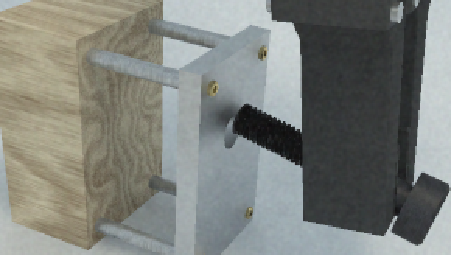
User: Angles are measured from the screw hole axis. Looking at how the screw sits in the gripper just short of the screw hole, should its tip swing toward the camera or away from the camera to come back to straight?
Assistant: Its tip should swing 4.8° away from the camera.
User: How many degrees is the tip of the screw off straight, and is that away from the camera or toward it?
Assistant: 4.8°, toward the camera
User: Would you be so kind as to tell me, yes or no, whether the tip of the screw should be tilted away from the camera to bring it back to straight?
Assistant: Yes
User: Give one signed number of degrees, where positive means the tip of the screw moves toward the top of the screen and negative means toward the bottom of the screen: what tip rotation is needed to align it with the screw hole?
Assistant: -10.6
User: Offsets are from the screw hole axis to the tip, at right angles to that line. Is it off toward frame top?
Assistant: Yes
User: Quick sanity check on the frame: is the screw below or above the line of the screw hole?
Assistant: Above
